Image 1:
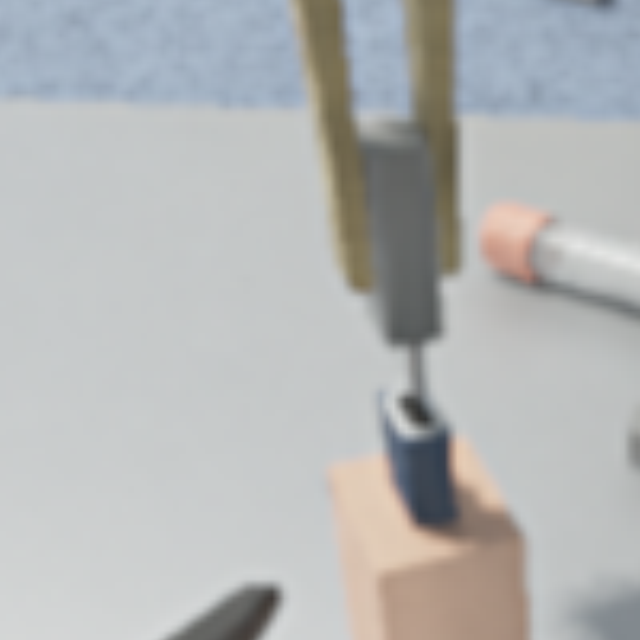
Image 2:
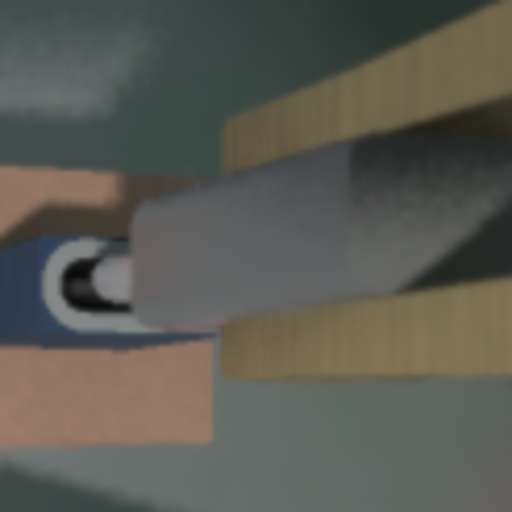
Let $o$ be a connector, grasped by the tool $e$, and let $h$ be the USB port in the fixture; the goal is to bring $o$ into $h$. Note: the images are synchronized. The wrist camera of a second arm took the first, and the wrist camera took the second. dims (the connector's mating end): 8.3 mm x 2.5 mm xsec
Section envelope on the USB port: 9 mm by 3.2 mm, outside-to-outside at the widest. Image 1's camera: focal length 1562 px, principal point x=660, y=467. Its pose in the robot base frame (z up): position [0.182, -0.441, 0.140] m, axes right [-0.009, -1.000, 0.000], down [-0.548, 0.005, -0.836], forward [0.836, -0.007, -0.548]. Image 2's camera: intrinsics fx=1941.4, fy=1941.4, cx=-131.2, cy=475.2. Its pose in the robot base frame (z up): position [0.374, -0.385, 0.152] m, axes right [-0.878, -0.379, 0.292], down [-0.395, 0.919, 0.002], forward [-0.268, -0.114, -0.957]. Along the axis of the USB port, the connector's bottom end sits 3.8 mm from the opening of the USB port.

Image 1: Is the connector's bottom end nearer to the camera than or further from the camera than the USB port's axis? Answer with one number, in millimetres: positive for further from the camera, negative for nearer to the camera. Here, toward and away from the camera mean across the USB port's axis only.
0

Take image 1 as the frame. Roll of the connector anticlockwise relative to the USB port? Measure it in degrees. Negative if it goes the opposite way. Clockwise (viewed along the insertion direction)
0.0

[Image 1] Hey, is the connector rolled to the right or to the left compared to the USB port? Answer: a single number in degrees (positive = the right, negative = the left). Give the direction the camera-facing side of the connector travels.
0.0
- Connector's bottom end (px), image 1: x=411, y=382
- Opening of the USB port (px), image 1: x=414, y=410
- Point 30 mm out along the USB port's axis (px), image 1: x=388, y=161
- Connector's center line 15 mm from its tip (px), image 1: x=399, y=260
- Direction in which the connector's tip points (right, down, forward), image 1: [0.00, 0.84, 0.55]
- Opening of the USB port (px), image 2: x=130, y=287
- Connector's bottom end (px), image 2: x=158, y=281
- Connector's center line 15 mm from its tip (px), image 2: x=290, y=252
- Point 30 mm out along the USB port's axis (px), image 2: x=418, y=224
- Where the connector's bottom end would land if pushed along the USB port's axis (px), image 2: x=130, y=287
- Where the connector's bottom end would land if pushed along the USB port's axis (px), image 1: x=414, y=411
